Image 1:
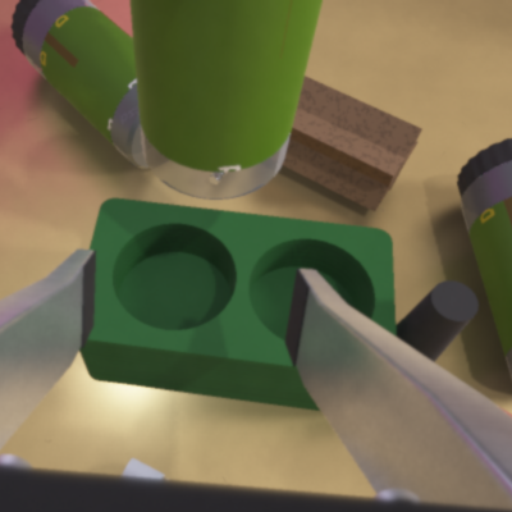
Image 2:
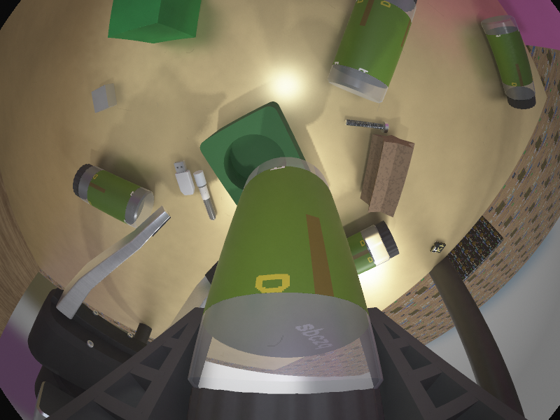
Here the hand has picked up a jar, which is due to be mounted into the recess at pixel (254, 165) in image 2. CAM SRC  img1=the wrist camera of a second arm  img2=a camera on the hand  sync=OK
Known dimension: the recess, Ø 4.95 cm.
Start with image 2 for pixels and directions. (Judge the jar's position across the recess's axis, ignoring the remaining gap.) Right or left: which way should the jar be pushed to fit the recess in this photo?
It should be pushed to the left.
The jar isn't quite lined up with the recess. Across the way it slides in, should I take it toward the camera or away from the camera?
away
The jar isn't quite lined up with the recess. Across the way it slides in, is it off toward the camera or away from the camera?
toward
